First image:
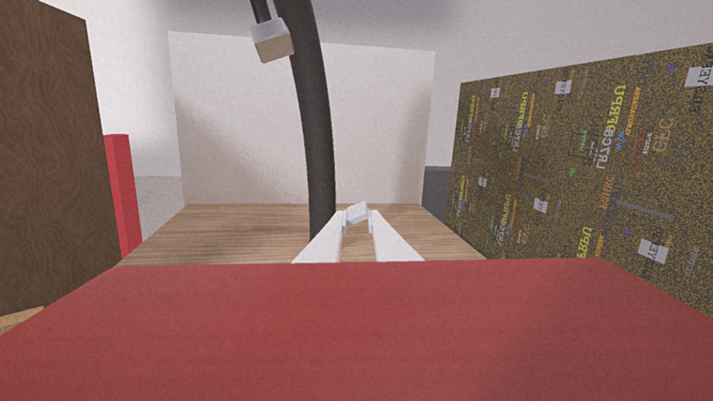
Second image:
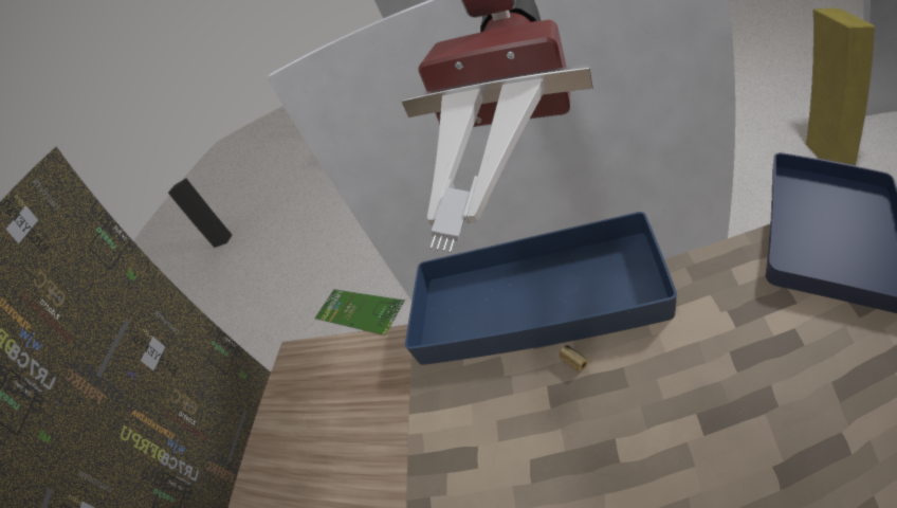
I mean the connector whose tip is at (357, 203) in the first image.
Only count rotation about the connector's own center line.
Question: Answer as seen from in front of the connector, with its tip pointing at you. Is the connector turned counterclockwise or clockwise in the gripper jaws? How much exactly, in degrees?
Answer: 21.7° clockwise
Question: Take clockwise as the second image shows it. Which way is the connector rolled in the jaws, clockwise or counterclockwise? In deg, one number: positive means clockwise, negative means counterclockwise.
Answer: 21.7
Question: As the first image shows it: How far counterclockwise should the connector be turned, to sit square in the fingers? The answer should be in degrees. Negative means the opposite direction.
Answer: -21.7
